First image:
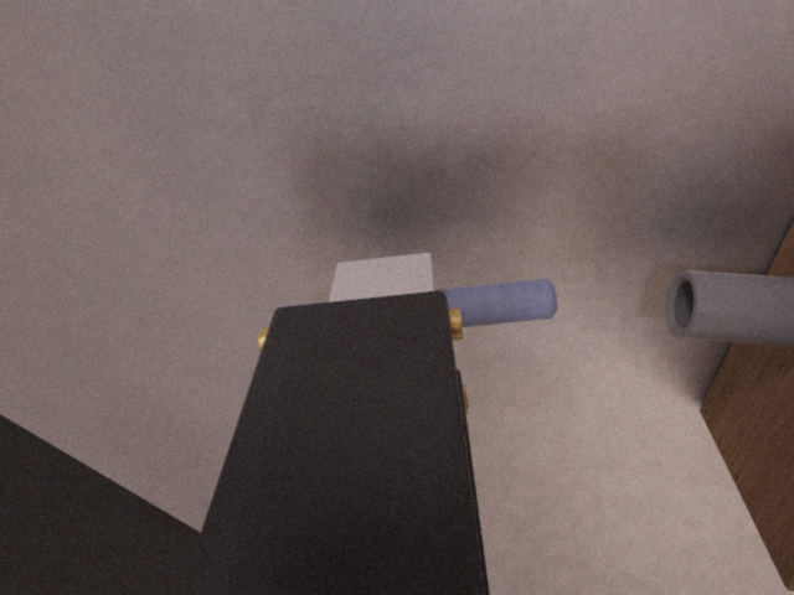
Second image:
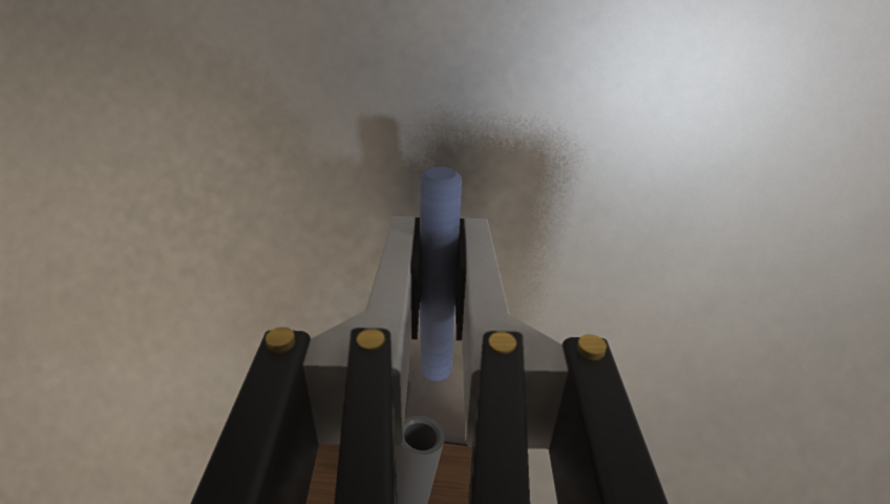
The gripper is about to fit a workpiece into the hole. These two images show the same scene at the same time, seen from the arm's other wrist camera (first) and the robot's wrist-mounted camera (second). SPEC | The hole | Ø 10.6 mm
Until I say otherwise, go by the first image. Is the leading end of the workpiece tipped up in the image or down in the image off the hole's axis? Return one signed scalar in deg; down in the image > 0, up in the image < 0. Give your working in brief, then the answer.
Leading end at (553, 297)
20 mm back along its center line: (464, 307)
If it were straight, that would be at (464, 291)
The difference has a component of 15.5 px down in the image
At about 4.39 px/mm, that's 15.5 / 4.39 = 3.5 mm
Its rear end leans asin(3.5 / 20) = 10° that way, so its leading end points up in the image
Final answer: -10

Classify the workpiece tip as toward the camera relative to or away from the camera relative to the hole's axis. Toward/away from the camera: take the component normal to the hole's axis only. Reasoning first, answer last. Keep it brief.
The first image: leading end at (553, 297), hole at (680, 304)
The second image: leading end at (435, 371), hole at (421, 434)
Let g be the gap along the axis, d the offset away from the first image's camera, and s the offset downward in the first image
s ≈ 0.6 mm
In the first image it looks 25.1 mm out along the axis: 0.91 g + 0.41 d = 25.1
In the second image it looks 0.1 mm across the axis (right is positive): -0.67 d - 0.74 s = 0.1
Solving: g = 27.9 mm, d = -0.8 mm
Final answer: toward
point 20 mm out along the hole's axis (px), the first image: (588, 297)
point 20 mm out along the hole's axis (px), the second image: (431, 388)
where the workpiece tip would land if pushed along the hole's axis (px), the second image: (420, 437)
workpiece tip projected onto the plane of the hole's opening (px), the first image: (681, 307)
